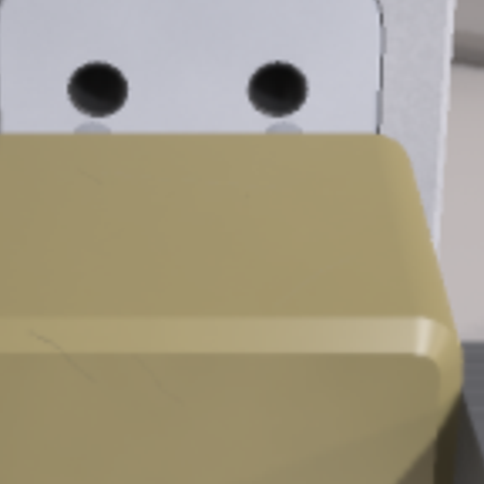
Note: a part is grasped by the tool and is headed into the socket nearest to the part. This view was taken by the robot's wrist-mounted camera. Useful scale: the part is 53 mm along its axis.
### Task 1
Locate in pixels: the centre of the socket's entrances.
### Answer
[187, 89]
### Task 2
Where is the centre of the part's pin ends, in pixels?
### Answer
[188, 139]
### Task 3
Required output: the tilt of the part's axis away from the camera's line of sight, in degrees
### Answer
25°
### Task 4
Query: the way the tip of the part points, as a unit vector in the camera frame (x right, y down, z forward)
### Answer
[0.00, -0.41, 0.91]
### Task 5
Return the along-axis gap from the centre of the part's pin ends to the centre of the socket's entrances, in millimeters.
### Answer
12 mm
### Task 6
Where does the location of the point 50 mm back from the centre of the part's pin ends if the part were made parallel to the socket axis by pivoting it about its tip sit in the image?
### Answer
[189, 420]
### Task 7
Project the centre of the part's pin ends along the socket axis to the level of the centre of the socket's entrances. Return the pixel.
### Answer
[188, 94]
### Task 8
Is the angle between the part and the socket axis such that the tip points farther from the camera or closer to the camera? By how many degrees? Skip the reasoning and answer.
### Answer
0°
